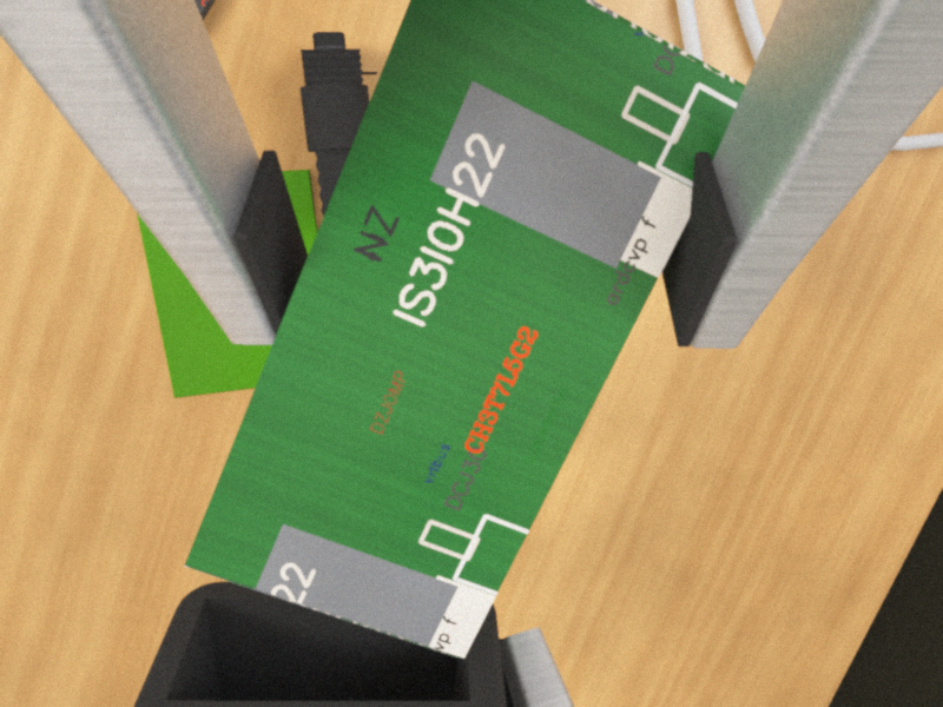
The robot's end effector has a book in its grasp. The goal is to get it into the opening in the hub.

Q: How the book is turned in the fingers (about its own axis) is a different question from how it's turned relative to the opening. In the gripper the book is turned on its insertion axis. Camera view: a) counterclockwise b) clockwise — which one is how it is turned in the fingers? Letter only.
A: a

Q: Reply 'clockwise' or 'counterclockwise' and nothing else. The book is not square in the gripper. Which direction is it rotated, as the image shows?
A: counterclockwise

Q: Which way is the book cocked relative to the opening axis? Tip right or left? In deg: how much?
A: left, 22.3°

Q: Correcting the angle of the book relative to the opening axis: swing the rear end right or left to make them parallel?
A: left

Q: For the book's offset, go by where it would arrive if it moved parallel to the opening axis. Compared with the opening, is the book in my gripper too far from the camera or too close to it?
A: It's too far from the camera.

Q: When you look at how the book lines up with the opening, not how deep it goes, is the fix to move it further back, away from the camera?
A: No

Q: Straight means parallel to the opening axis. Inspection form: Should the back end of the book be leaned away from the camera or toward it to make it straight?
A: The back end should be leaned 11.4° toward the camera.

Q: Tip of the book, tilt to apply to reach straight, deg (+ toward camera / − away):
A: -11.4°

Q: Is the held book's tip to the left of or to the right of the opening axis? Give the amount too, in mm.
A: right, 1.4 mm

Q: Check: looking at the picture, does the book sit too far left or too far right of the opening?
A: Too far right

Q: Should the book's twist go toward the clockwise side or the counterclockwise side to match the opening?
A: counterclockwise

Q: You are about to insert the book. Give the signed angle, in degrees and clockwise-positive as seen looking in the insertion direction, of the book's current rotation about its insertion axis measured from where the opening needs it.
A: +2.3°

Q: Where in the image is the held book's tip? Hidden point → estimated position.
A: [335, 583]

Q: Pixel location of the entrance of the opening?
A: [330, 646]

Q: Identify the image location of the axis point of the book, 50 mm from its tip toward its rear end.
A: [427, 381]

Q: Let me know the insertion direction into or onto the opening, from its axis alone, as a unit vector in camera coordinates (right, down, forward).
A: [-0.09, 0.88, 0.46]

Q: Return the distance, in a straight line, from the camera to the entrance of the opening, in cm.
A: 15.6 cm

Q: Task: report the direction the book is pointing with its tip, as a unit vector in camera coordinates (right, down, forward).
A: [-0.41, 0.89, 0.18]

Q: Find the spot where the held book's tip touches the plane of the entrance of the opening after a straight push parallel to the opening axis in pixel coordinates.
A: [336, 625]

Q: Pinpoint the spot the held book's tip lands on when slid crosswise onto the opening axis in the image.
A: [329, 604]

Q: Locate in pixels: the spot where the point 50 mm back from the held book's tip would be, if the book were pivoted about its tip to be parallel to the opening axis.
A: [332, 388]
